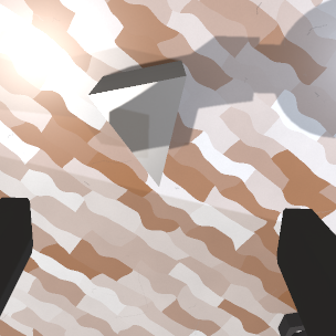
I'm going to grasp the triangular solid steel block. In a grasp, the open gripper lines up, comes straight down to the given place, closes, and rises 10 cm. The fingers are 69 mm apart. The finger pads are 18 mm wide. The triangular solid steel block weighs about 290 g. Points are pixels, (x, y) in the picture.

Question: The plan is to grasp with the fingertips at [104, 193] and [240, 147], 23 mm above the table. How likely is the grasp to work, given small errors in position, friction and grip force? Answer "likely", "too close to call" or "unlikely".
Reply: too close to call
